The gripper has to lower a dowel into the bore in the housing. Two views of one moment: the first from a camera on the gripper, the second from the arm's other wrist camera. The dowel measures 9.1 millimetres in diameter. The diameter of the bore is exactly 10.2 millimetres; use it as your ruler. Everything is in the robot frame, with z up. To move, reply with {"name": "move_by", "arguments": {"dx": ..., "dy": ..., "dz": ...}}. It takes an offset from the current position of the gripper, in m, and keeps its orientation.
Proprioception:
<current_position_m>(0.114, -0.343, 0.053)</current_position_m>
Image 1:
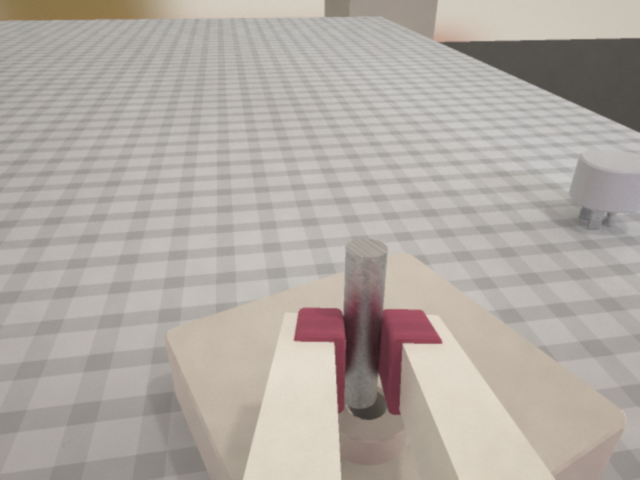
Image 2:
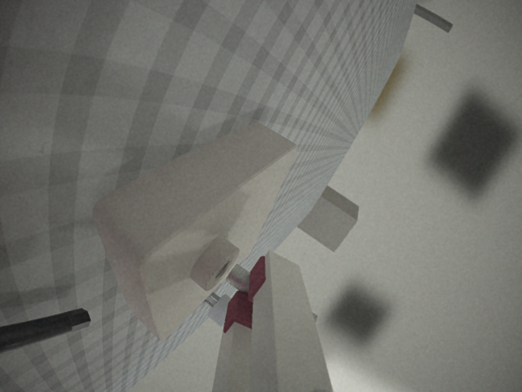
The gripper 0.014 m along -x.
{"name": "move_by", "arguments": {"dx": -0.014, "dy": 0.000, "dz": 0.000}}
